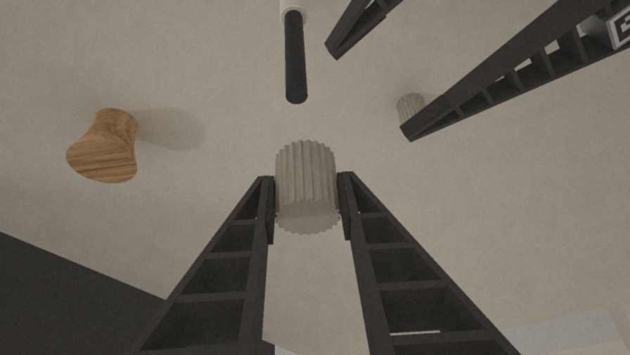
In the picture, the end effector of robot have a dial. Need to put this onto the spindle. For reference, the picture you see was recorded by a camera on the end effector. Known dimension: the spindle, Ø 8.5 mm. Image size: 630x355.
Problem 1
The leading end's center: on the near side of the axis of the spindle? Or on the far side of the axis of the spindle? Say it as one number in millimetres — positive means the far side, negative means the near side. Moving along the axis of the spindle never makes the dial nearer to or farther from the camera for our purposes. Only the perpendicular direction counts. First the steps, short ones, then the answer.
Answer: Leading end at (304, 160), spindle at (296, 95)
Gap along the axis ≈ 27.9 mm
Pushed straight on, it lands at (302, 105)
Its miss has a component of 10.0 px to the far side
Scale that way ≈ 2.03 px/mm
Offset = 10.0 / 2.03 = 4.9 mm
So: 4.9
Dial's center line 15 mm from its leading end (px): (306, 195)
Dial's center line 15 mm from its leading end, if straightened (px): (306, 195)
